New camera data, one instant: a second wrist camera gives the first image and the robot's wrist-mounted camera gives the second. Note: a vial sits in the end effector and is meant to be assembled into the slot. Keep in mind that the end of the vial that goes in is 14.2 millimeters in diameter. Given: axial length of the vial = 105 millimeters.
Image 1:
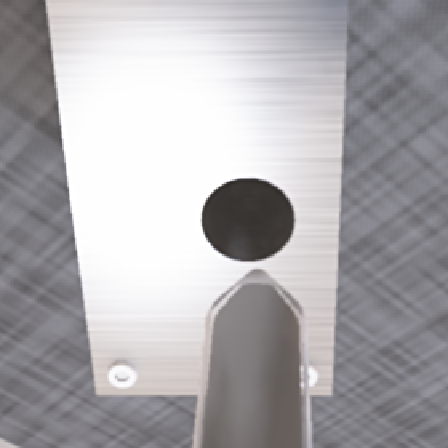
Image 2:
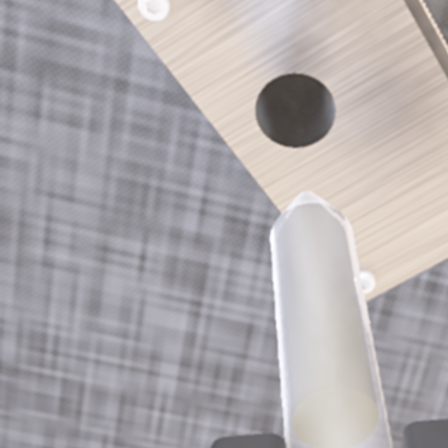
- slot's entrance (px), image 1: (247, 220)
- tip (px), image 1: (257, 278)
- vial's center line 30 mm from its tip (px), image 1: (253, 404)
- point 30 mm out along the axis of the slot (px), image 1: (242, 319)
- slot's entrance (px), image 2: (295, 111)
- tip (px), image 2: (307, 199)
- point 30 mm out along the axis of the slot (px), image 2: (305, 188)
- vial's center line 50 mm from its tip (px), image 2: (330, 380)
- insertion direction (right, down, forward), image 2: [-0.16, -0.65, 0.74]
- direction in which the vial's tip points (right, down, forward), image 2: [-0.16, -0.65, 0.74]
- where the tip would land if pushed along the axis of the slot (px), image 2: (298, 133)
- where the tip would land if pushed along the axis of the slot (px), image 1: (260, 197)
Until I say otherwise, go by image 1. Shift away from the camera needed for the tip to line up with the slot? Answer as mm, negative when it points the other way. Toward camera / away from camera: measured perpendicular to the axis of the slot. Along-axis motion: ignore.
+4.4
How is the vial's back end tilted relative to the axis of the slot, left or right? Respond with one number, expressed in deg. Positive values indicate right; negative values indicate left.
0.0
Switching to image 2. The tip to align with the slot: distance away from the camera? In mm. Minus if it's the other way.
-4.8
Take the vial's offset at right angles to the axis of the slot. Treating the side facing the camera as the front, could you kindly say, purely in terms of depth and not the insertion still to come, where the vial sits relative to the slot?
Behind it
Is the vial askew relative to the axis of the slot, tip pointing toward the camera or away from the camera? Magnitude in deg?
0.0°
